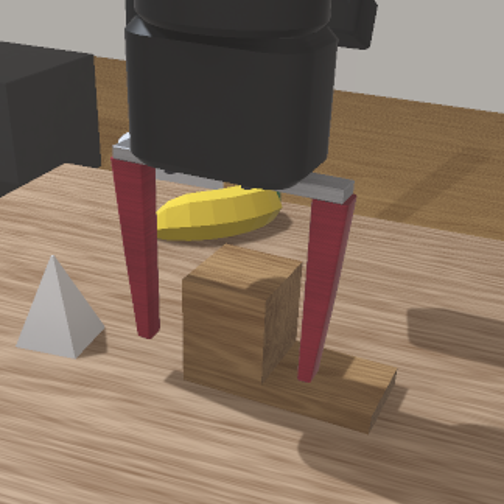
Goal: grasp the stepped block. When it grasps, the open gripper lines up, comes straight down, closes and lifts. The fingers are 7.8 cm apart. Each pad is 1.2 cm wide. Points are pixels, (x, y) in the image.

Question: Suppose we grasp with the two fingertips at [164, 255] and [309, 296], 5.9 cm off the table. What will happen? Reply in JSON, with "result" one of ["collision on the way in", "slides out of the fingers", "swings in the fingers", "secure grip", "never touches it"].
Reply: {"result": "never touches it"}
